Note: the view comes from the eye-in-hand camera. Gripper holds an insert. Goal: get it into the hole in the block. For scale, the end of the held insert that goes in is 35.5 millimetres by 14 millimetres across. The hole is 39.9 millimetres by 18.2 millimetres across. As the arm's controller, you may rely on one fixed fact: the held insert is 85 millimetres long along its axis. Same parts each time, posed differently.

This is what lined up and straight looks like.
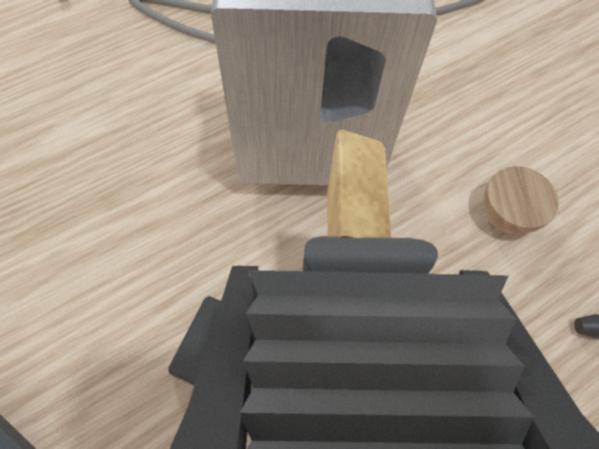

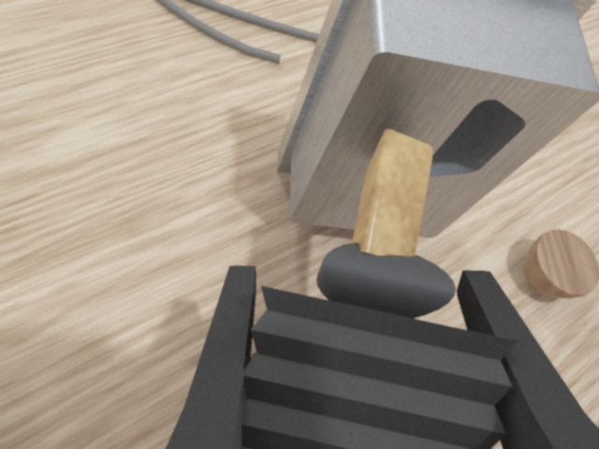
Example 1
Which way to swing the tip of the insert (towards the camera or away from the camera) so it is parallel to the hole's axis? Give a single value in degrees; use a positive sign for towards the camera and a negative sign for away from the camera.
-11
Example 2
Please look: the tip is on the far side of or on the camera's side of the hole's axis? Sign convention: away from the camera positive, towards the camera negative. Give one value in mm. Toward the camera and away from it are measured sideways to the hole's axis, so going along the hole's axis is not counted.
-12.7
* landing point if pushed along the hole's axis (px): (397,132)
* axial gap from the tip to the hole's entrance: 7.6 mm

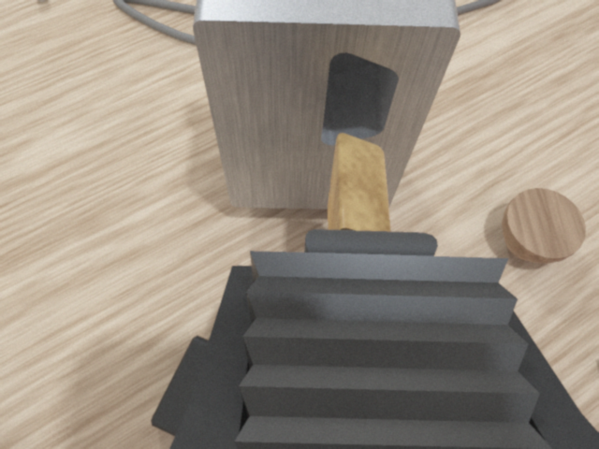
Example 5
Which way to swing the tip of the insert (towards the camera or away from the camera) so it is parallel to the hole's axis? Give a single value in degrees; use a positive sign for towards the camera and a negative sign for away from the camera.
7
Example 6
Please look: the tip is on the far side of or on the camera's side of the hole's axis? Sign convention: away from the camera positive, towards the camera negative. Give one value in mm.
18.2
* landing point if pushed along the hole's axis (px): (353,142)
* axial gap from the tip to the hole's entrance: 10.4 mm

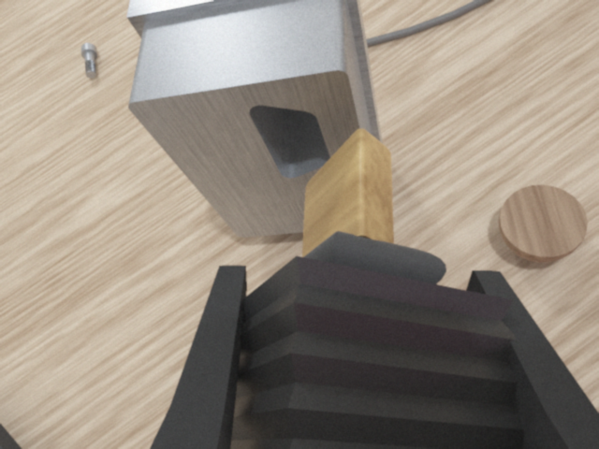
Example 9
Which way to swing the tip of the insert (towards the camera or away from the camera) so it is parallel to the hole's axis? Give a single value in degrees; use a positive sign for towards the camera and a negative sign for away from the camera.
0
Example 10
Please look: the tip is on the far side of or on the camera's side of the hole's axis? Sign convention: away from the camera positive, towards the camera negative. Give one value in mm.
-2.4
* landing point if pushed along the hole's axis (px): (349,137)
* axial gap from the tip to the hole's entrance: 9.2 mm

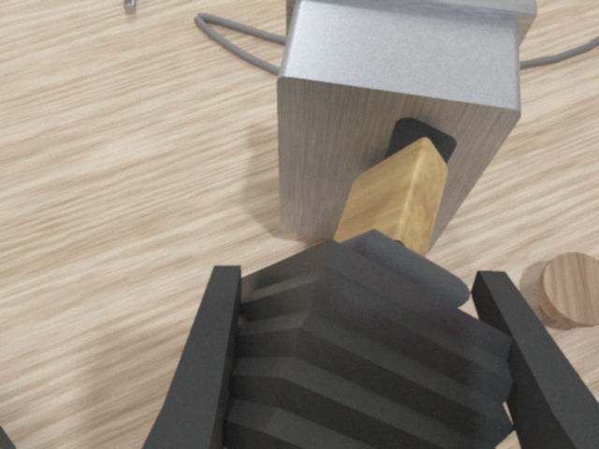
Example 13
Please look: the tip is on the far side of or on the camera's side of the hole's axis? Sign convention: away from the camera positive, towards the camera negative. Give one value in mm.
-1.5
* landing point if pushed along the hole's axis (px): (405,158)
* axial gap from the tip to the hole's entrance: 4.1 mm

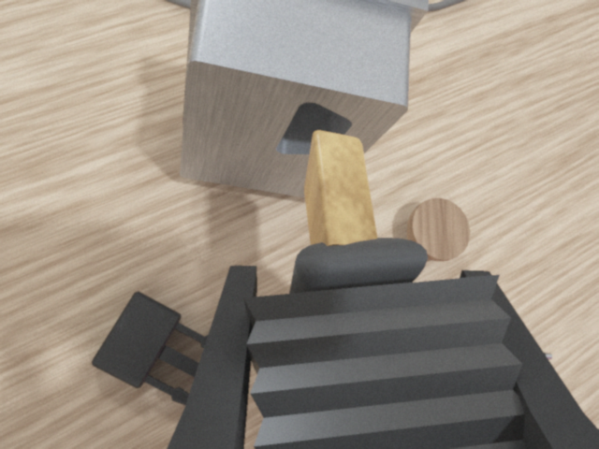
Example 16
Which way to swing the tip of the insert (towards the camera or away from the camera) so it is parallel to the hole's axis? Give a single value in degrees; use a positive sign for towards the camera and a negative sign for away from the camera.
5
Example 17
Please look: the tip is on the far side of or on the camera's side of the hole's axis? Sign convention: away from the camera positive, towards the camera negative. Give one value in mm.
-14.9
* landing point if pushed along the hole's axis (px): (334,114)
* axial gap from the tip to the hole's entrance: 14.6 mm

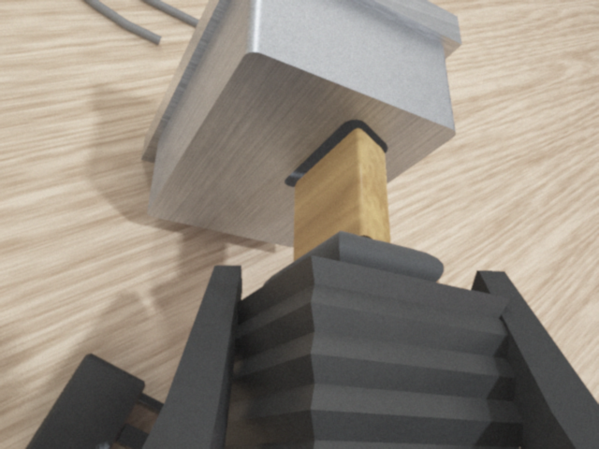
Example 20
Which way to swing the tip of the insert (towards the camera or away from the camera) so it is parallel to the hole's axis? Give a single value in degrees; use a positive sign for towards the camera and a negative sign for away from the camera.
0
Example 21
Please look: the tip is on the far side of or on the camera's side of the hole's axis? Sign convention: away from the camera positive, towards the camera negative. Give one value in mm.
-0.4
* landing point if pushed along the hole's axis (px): (342,161)
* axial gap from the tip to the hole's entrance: 0.9 mm

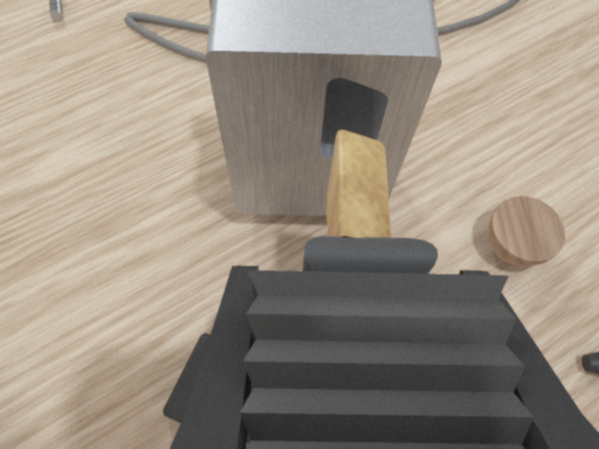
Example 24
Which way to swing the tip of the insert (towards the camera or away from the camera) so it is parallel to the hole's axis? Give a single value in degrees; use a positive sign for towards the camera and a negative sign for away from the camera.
0
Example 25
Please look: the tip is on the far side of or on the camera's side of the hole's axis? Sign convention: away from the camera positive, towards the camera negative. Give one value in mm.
-0.3
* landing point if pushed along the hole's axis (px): (352,122)
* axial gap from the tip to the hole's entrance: 15.2 mm
